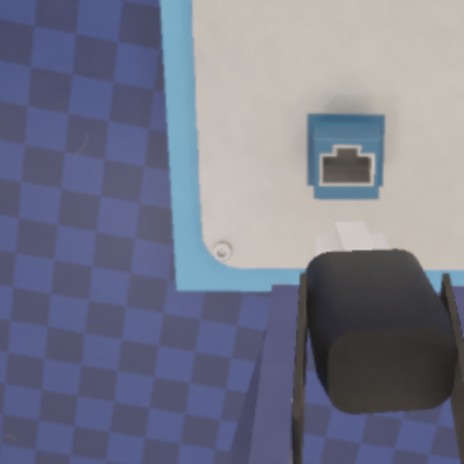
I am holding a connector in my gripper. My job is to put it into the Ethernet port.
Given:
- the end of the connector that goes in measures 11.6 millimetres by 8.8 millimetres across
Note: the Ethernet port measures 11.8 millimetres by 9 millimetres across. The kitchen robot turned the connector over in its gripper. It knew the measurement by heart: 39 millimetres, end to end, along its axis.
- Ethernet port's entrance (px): (346, 170)
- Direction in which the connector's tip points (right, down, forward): [-0.12, -0.27, 0.95]
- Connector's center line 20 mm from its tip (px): (367, 302)
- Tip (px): (348, 250)
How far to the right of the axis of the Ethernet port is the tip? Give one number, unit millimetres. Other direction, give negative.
-0.6
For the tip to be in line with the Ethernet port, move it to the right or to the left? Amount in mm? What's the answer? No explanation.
0.6 mm right
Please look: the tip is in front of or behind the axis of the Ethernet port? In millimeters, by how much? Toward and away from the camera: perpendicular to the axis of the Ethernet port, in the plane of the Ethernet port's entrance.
1.8 mm in front
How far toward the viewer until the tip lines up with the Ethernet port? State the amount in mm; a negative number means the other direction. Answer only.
-1.8
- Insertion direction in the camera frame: [0.00, -0.29, 0.96]
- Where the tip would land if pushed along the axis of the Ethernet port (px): (343, 162)
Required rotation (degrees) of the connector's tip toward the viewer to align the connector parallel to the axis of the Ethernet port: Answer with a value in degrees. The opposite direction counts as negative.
1
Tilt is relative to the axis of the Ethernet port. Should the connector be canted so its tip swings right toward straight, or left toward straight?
Right
